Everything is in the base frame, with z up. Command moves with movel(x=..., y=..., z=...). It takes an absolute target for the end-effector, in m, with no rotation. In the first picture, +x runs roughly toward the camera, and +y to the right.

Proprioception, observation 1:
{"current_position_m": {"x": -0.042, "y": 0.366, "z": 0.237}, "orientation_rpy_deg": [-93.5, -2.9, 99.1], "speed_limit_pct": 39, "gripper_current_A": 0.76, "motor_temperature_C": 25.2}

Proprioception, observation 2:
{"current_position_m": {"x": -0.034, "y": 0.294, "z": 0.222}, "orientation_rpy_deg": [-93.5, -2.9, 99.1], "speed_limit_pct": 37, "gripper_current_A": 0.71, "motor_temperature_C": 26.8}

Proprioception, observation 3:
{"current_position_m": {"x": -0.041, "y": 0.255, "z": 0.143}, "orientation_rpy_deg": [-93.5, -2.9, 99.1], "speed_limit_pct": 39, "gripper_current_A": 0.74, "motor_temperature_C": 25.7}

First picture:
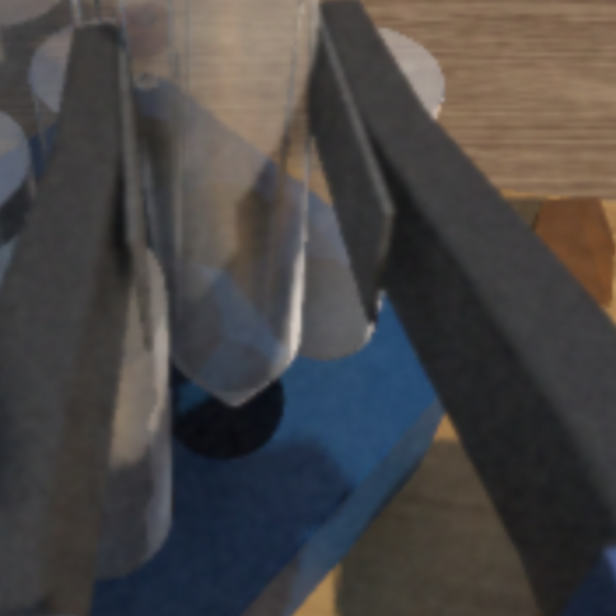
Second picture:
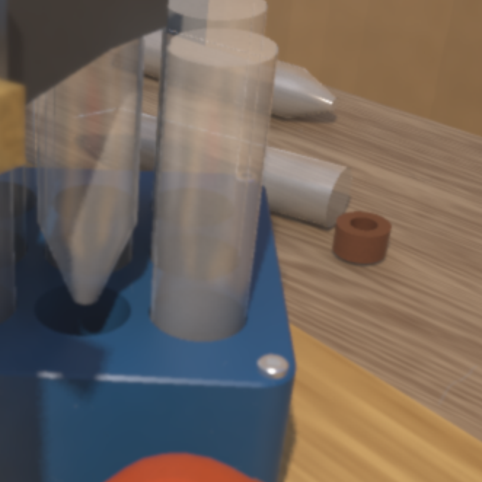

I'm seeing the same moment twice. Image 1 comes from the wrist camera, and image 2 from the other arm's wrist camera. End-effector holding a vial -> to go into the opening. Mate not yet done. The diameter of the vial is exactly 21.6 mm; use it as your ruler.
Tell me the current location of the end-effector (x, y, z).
{"x": -0.041, "y": 0.255, "z": 0.143}
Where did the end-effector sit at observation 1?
{"x": -0.042, "y": 0.366, "z": 0.237}
